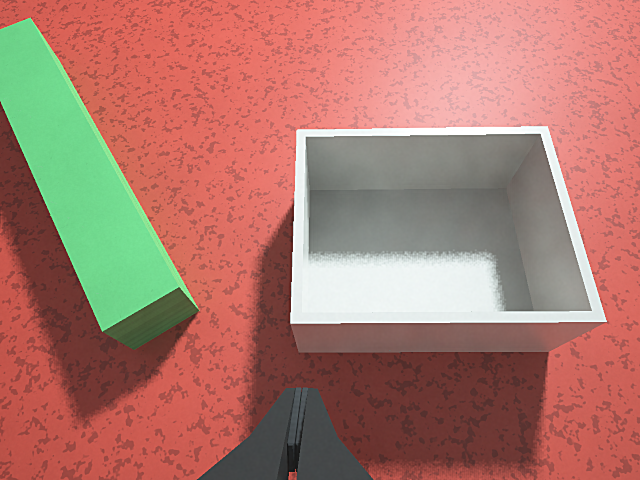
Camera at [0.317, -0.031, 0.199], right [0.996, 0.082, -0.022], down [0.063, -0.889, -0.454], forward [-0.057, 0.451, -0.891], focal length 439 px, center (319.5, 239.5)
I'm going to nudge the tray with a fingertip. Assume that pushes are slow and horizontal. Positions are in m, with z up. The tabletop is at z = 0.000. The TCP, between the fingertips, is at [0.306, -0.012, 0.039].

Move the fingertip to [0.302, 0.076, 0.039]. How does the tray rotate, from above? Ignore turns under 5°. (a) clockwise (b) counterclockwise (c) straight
a

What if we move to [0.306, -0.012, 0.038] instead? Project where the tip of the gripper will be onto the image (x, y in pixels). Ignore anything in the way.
[302, 399]

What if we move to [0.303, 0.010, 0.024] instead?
[301, 345]

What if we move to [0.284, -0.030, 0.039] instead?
[231, 450]

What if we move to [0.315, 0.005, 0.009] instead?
[330, 366]

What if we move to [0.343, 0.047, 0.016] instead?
[401, 274]

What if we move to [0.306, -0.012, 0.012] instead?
[306, 408]

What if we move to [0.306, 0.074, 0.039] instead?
[322, 190]

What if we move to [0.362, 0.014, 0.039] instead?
[460, 337]
